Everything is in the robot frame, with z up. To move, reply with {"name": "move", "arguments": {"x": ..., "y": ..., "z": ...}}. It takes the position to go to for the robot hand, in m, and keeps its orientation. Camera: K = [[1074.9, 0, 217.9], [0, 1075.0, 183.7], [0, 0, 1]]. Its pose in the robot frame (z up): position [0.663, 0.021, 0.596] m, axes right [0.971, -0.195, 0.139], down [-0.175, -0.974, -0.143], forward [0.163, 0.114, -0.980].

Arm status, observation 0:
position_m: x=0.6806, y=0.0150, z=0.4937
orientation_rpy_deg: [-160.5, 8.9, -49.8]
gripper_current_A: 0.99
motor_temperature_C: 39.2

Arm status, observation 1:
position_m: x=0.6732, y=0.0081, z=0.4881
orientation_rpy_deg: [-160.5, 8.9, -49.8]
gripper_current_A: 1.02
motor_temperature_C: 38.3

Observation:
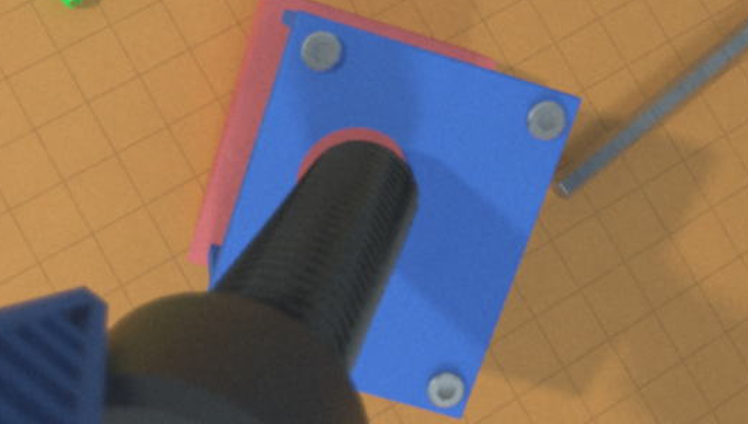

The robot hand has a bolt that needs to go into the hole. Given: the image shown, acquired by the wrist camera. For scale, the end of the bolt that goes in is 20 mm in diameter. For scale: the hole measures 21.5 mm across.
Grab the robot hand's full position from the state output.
x=0.6732, y=0.0081, z=0.4881

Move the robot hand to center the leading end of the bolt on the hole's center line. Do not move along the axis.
{"name": "move", "arguments": {"x": 0.6737, "y": 0.0068, "z": 0.4877}}

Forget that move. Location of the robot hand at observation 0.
x=0.6806, y=0.0150, z=0.4937
